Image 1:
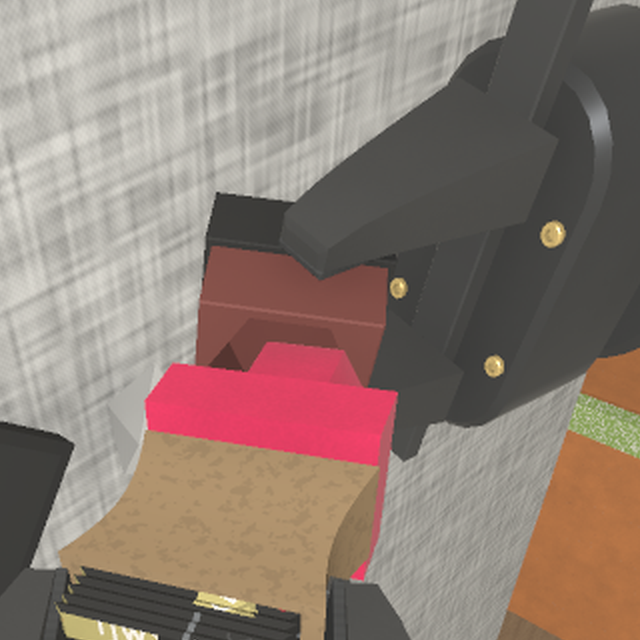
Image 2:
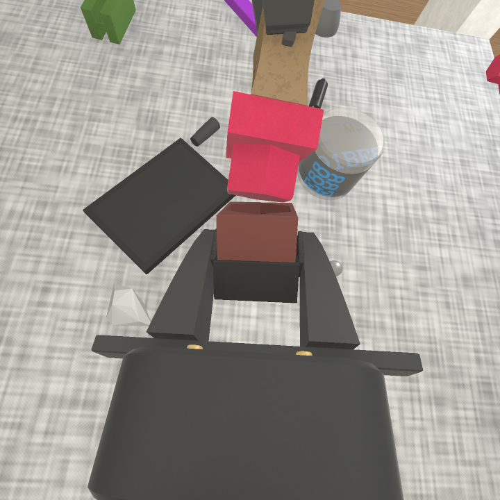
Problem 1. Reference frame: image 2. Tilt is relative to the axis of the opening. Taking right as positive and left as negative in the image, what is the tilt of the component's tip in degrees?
-8°
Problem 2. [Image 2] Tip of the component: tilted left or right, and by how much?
Left by 8°
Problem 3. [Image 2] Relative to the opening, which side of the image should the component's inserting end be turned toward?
Right
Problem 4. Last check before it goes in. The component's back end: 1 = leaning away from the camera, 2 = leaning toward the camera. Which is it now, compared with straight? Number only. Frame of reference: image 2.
1
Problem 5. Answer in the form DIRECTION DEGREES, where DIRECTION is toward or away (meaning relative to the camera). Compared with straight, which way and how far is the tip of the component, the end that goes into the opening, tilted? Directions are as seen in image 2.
toward 13
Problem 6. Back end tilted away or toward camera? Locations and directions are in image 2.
away
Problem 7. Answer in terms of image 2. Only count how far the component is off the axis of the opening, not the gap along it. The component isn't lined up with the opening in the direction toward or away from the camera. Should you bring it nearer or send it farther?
Farther
